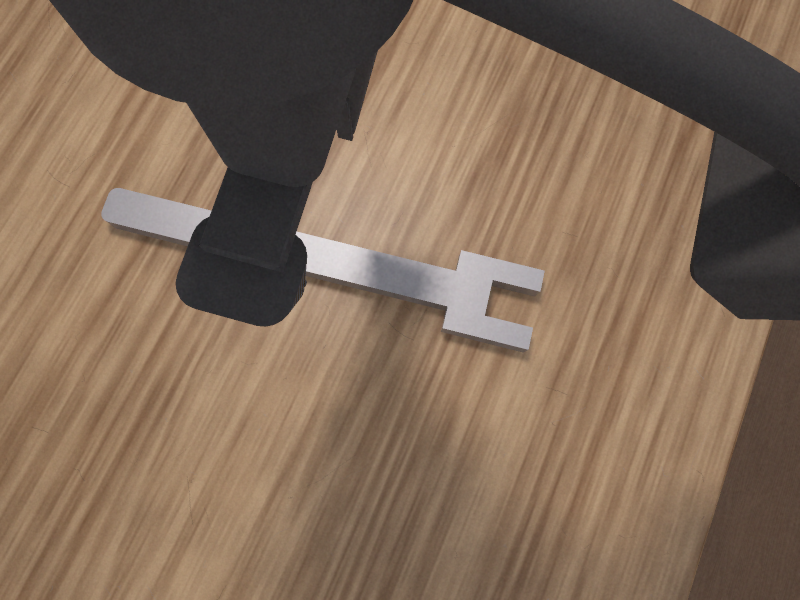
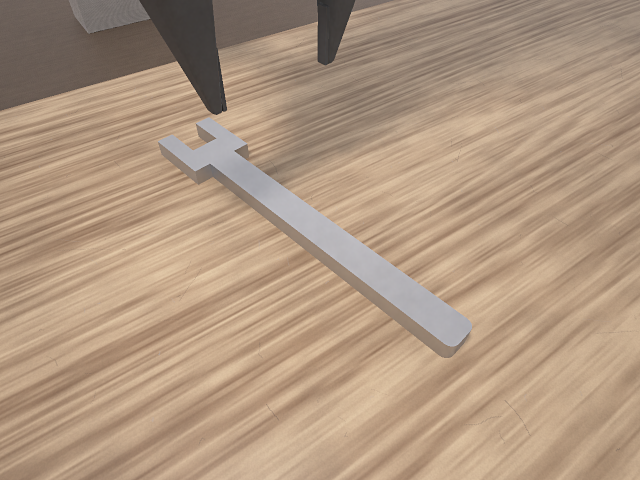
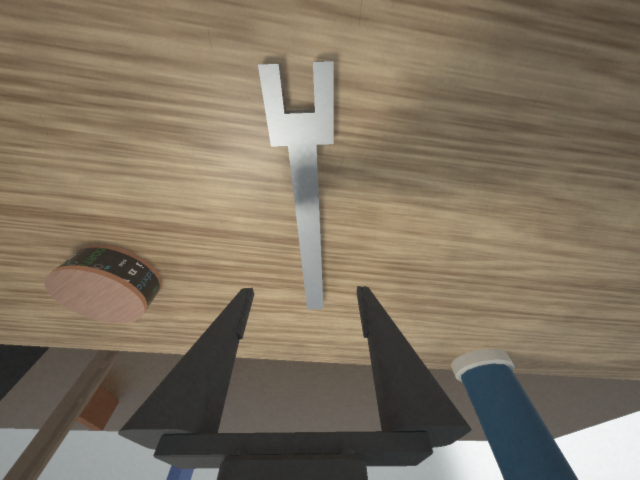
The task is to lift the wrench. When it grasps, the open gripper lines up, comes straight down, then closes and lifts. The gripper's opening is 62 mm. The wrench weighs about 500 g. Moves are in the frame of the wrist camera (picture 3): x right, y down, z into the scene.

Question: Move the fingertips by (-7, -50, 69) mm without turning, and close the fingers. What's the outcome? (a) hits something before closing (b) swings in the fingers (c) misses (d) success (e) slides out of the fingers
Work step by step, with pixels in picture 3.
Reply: Open fingertips: (267, 218) and (336, 217)
Their height above the table: 5 mm
Way in: clear.
The fingers overlap it by 7 mm from their tips.
Width at the pads: 19 mm
Once gripped, the pads press on it head-on.
Weight: about 500 g
Center of mass: (308, 216), 2 mm horizontally from the middle of where it's gripped
The pads can hold that.
Answer: d

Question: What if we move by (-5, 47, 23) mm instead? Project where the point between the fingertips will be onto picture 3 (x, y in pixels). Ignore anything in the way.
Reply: (300, 349)

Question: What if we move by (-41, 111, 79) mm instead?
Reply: (266, 389)

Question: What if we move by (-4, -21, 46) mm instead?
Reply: (303, 250)

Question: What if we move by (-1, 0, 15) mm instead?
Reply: (305, 284)

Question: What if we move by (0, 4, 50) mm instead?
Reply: (309, 281)

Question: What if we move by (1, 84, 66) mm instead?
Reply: (311, 368)

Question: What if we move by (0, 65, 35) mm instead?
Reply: (308, 365)

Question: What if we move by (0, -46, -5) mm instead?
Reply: (304, 212)
